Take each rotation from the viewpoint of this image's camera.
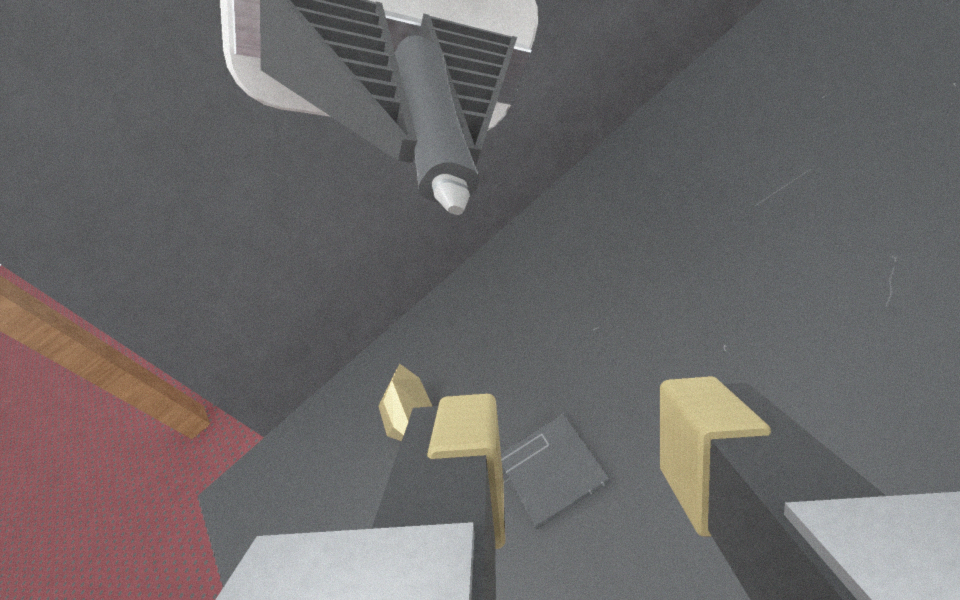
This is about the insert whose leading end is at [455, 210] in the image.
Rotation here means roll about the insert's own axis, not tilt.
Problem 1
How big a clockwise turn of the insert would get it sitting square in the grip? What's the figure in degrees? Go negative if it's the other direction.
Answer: -15.5
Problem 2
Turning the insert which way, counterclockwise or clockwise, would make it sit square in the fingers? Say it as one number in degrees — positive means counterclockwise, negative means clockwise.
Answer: 15.5
